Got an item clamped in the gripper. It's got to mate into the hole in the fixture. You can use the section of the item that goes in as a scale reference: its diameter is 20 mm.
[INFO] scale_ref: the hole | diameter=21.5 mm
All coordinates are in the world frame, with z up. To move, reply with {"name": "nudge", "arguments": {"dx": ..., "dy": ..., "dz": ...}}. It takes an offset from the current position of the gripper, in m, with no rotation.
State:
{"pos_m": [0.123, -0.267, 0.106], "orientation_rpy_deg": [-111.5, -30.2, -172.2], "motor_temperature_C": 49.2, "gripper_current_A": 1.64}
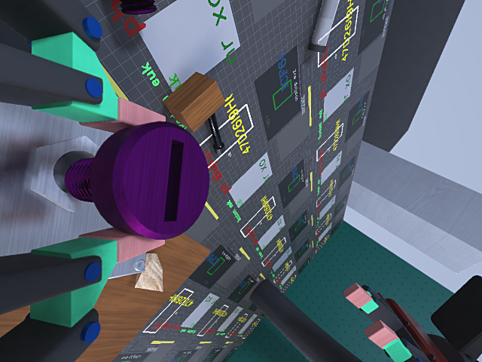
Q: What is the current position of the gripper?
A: [0.123, -0.267, 0.106]
